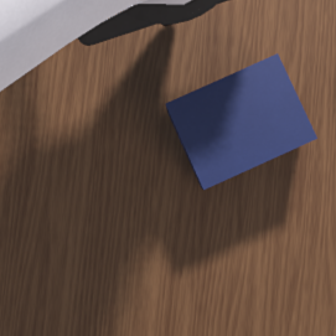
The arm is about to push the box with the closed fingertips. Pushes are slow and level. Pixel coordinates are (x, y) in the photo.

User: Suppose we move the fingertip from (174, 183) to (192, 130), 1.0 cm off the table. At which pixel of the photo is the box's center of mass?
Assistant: (237, 124)

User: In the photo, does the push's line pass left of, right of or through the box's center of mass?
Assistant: Left of it

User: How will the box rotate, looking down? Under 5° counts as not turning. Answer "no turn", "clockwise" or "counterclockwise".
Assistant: clockwise
